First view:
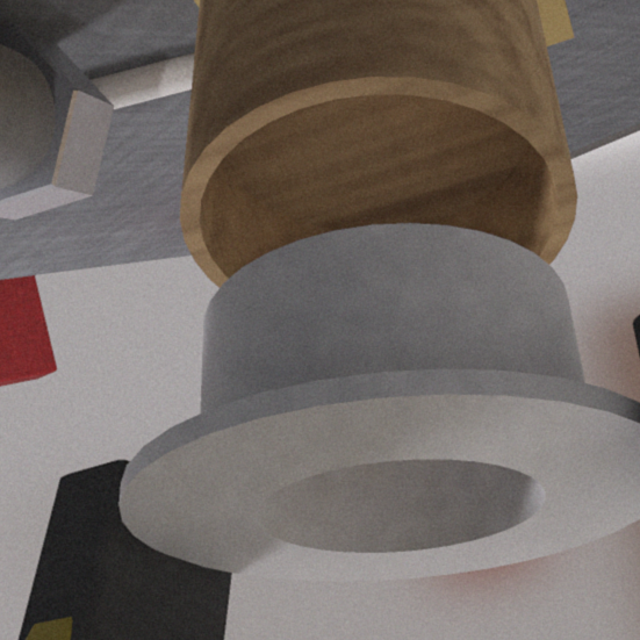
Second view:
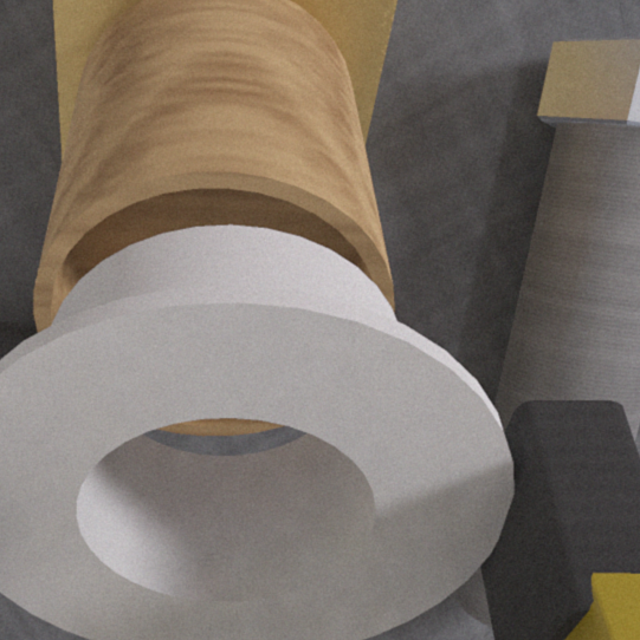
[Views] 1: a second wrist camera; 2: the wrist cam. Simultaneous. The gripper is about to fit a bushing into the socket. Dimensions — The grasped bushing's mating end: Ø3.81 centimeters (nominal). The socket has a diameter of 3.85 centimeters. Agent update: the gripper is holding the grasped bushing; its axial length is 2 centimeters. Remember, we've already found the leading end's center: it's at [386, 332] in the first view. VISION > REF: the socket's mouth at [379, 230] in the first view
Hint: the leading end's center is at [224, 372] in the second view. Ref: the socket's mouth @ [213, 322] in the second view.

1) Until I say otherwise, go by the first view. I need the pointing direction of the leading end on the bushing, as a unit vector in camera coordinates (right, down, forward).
[-0.06, -0.88, 0.48]
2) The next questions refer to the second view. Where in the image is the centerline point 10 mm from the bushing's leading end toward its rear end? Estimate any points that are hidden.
[224, 441]
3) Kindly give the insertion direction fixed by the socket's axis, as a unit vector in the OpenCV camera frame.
[0.01, -0.72, 0.70]
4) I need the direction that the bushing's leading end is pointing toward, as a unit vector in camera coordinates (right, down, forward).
[0.01, -0.68, 0.73]
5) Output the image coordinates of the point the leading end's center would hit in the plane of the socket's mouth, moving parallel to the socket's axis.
[223, 303]
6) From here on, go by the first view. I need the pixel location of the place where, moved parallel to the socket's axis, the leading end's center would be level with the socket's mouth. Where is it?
[381, 248]
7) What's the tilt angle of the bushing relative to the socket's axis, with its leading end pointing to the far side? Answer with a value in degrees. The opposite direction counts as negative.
-3
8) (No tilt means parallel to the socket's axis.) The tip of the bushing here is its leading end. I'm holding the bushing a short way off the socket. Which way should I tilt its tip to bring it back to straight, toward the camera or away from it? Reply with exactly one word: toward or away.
away
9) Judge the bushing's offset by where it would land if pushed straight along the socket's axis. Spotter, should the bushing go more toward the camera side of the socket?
Yes
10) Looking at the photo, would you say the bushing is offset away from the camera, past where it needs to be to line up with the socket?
Yes
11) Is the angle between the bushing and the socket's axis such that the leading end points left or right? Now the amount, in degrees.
1 degree left
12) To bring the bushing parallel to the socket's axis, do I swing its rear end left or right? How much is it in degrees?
1 degree left
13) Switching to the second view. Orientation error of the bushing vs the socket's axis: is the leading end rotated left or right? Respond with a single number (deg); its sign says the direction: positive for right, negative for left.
0
